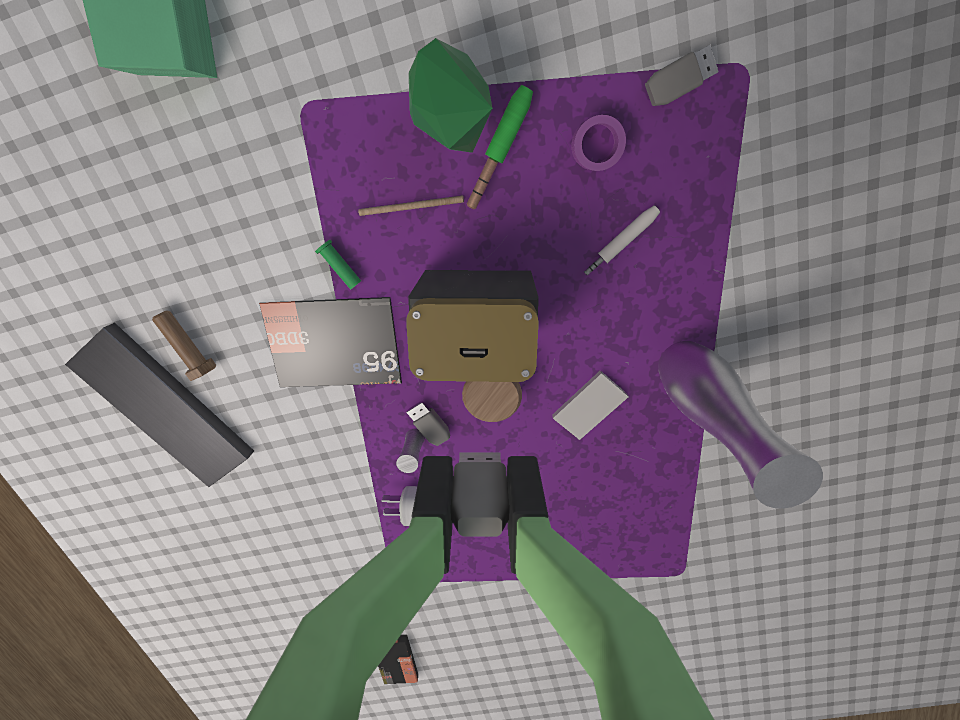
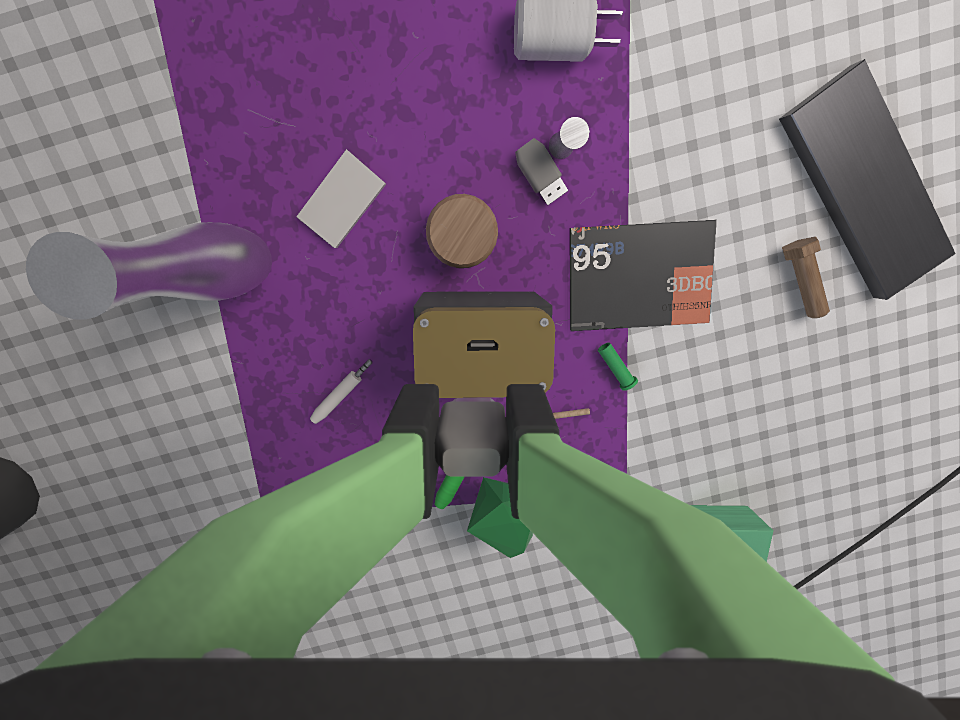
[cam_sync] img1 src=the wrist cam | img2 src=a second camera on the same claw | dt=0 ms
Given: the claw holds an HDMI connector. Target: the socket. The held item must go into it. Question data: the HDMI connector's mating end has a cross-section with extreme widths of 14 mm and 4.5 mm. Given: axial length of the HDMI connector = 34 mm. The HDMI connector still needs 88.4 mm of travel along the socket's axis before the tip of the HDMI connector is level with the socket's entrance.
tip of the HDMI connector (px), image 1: [479, 457]
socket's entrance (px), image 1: [473, 353]
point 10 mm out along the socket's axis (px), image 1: [472, 360]
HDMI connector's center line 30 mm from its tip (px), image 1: [479, 516]
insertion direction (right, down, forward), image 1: [0.04, -0.40, 0.92]
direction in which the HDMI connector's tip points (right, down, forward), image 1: [0.00, -0.37, 0.93]
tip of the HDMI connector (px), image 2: [473, 404]
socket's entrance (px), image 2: [482, 345]
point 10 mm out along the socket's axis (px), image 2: [483, 350]
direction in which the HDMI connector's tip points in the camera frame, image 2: [0.00, -0.28, 0.96]
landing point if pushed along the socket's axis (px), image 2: [469, 339]
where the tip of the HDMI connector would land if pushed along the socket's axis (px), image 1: [486, 357]

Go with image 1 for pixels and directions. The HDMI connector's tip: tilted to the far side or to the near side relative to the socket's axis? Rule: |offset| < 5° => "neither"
neither

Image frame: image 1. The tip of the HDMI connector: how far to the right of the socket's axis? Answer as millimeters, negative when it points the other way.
6

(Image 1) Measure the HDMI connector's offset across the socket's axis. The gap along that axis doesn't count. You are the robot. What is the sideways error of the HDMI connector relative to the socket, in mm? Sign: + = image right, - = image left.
+6 mm

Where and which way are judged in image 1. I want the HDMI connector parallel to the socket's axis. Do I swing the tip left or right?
right

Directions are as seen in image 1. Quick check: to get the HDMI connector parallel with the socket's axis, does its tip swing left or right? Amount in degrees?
right, 2°

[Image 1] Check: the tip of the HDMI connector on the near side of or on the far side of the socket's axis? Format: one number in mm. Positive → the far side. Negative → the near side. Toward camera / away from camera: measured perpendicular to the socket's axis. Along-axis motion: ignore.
2

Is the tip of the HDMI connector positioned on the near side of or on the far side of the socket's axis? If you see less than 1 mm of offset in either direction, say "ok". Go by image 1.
far side

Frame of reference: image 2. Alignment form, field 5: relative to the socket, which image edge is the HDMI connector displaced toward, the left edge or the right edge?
Left edge

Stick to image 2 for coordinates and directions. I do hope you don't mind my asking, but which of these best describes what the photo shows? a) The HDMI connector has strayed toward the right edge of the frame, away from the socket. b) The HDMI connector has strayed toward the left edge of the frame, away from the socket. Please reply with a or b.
b
